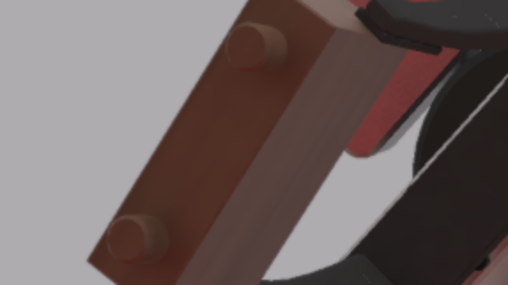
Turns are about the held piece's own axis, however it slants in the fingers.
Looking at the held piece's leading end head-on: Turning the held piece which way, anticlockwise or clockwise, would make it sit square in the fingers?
clockwise
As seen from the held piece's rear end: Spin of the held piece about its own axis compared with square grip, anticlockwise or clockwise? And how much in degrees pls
clockwise, 9 degrees
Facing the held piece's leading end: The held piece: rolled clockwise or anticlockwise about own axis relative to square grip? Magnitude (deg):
anticlockwise, 9 degrees
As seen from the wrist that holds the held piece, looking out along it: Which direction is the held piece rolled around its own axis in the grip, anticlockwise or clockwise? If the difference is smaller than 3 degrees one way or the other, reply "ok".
clockwise
